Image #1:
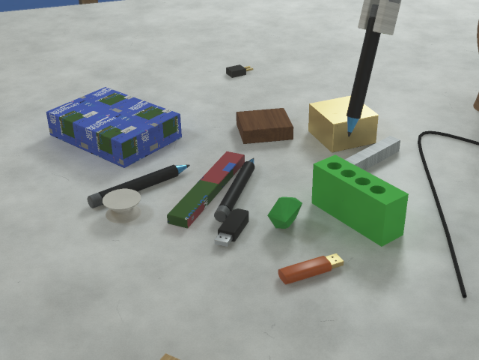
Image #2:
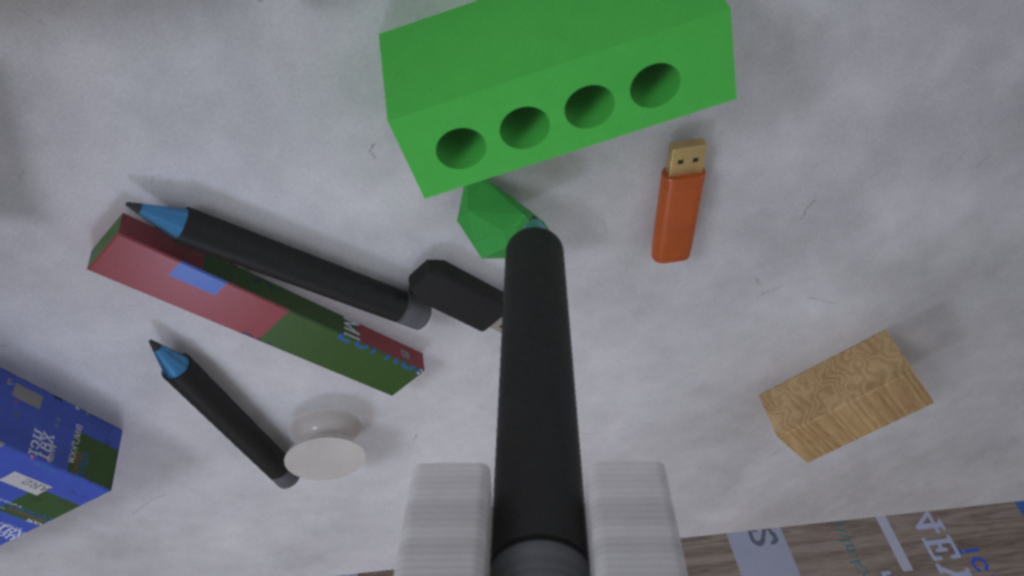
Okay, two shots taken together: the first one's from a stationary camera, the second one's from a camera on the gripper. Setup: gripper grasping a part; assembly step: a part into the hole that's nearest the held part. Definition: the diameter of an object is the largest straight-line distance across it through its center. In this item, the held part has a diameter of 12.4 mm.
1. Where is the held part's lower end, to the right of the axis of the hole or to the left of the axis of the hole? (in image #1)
Left

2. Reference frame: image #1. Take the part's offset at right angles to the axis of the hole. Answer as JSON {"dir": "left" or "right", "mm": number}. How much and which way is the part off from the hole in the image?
{"dir": "left", "mm": 1.9}

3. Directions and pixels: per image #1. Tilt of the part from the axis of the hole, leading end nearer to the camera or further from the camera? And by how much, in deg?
18° nearer

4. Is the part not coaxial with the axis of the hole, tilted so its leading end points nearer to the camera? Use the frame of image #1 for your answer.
Yes

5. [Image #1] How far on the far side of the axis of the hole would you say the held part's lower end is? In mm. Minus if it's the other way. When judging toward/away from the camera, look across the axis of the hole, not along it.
3.5

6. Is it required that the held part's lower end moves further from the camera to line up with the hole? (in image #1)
No

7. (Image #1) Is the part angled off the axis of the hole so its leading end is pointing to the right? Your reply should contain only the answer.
No

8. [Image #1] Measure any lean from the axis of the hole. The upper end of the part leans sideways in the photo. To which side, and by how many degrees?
Right, 9°

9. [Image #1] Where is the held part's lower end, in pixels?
[348, 136]

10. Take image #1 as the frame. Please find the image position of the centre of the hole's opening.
[348, 173]

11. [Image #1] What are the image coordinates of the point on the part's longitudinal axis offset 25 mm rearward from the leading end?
[355, 108]

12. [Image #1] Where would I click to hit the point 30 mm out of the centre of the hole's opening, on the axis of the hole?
[350, 143]

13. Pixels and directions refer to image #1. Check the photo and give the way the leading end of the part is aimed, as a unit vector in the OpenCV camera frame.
[-0.19, 0.95, 0.25]

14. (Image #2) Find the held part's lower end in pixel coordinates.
[534, 218]

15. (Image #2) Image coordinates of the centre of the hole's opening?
[524, 128]

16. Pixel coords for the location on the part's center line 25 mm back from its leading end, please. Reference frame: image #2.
[534, 270]

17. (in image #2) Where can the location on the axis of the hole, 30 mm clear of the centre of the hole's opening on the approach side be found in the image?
[547, 203]

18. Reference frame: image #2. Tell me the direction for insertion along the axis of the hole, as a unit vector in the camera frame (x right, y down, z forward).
[-0.16, -0.72, 0.67]

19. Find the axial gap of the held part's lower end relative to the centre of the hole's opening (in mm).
34.8

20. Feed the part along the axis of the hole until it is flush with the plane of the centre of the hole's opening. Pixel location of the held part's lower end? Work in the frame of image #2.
[509, 129]

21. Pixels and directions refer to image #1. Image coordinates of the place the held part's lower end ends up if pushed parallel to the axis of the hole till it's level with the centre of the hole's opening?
[346, 171]
